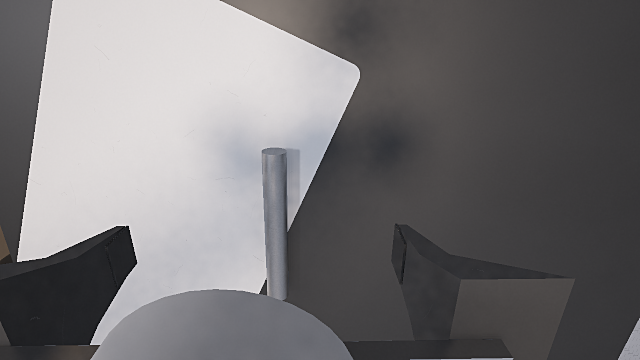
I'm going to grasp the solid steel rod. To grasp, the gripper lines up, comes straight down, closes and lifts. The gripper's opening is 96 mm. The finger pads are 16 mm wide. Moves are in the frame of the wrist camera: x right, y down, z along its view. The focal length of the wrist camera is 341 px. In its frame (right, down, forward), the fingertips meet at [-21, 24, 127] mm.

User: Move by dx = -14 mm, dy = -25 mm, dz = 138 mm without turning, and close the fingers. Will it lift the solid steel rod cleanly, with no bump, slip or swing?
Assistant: Yes.

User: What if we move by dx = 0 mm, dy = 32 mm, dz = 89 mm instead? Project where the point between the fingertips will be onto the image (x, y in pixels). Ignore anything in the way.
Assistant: [287, 268]

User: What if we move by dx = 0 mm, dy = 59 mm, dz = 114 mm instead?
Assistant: [290, 296]

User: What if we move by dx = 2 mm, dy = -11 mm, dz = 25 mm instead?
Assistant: [278, 208]
